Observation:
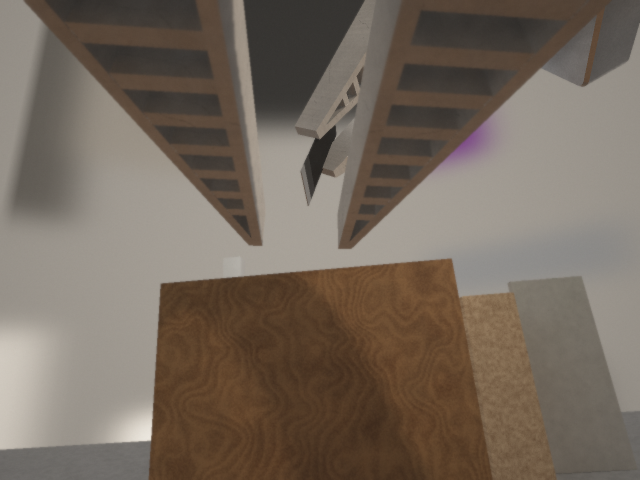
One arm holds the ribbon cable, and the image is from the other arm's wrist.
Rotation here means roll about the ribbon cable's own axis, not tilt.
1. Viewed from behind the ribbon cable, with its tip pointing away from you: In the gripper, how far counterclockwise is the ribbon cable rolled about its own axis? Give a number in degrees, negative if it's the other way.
13
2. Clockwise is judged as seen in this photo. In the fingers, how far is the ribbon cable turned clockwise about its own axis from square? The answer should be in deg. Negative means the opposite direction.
13
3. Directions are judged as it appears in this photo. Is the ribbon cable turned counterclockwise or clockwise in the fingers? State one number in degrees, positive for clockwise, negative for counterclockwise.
13
